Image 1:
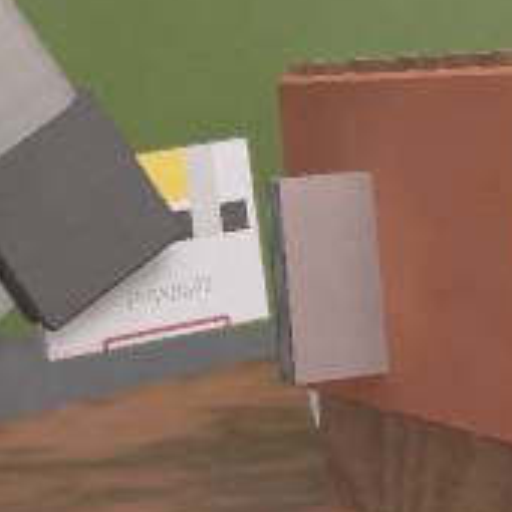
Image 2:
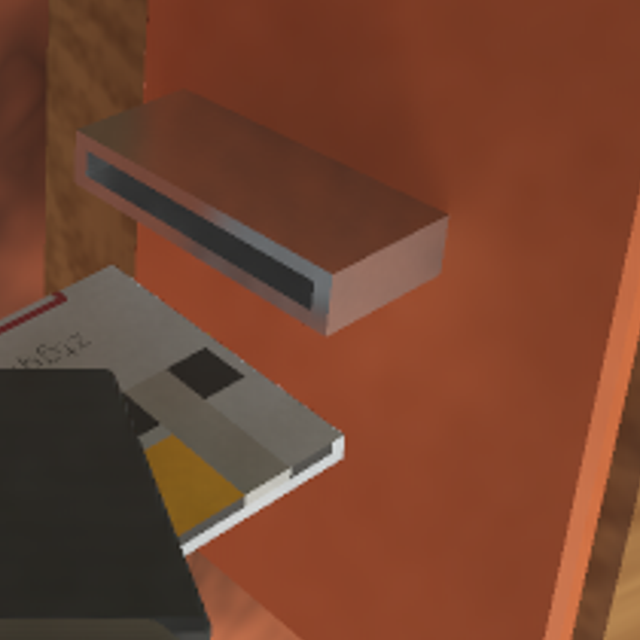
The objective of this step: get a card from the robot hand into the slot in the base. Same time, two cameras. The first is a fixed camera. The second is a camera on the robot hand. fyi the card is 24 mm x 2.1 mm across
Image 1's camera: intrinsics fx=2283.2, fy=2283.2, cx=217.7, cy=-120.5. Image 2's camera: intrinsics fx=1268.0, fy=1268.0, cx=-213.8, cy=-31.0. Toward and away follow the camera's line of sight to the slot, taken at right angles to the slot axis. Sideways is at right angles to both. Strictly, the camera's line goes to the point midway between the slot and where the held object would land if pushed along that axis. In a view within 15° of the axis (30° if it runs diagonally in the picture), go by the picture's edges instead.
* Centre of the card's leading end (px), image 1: x=254, y=226
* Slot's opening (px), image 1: x=280, y=281
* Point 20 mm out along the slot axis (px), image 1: x=142, y=298
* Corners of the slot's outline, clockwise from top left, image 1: x=269, y=191, x=276, y=192, x=291, y=372, x=283, y=370
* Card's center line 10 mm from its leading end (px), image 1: x=188, y=238
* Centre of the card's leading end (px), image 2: x=218, y=350
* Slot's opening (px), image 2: x=188, y=223
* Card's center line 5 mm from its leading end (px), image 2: x=169, y=377
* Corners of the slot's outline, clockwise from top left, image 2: x=86, y=150, x=314, y=281, x=311, y=311, x=85, y=175
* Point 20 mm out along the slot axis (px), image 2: x=1, y=308
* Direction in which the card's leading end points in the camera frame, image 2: [0.88, -0.30, 0.38]
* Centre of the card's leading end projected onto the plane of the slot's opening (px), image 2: x=263, y=327
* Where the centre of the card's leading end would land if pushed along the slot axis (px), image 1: x=289, y=223

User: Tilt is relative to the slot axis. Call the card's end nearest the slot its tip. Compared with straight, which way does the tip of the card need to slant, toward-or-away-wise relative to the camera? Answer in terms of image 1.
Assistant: Toward the camera

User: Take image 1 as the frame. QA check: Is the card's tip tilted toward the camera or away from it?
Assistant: The tip is tilted 4.5° away from the camera.

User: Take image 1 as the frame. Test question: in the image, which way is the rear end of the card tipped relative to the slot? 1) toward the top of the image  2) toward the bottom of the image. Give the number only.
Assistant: 2

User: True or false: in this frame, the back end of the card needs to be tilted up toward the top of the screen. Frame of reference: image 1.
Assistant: True

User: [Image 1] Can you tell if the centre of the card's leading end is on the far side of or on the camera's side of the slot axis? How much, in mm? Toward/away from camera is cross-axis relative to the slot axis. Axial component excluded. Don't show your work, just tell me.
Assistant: 6 mm to the camera's side

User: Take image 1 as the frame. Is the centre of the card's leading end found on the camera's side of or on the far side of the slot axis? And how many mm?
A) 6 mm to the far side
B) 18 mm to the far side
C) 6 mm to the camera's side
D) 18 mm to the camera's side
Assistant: C
